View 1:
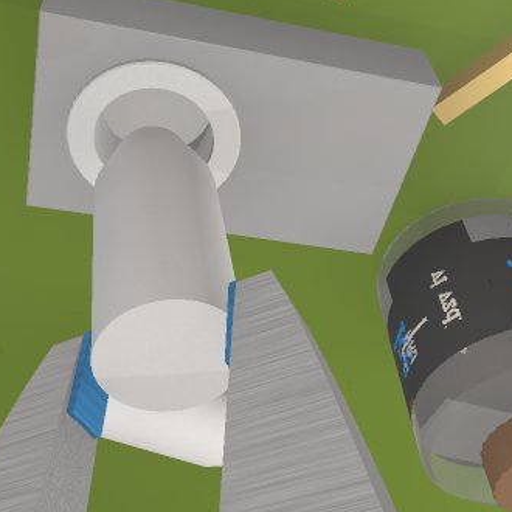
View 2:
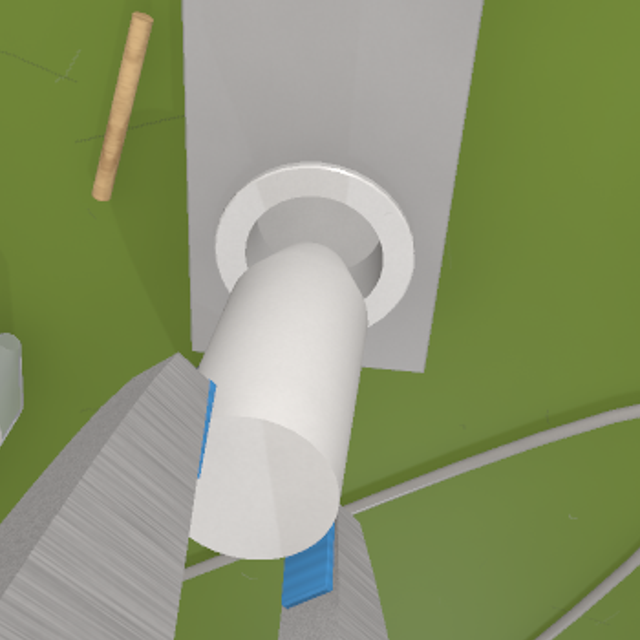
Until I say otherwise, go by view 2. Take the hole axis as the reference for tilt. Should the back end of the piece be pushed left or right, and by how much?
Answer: Right, 3°
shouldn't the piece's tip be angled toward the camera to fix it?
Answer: yes
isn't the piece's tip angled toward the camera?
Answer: no
